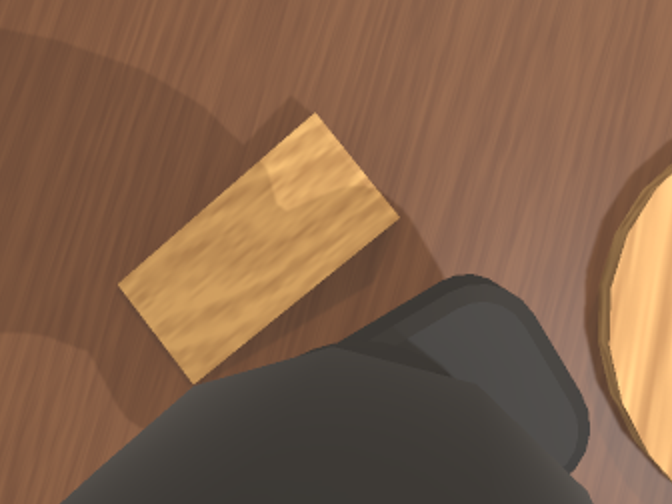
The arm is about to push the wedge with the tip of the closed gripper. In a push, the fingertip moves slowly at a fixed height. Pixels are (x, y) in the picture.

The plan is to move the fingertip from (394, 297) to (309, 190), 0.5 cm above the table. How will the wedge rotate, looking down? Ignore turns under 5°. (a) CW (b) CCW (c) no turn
b
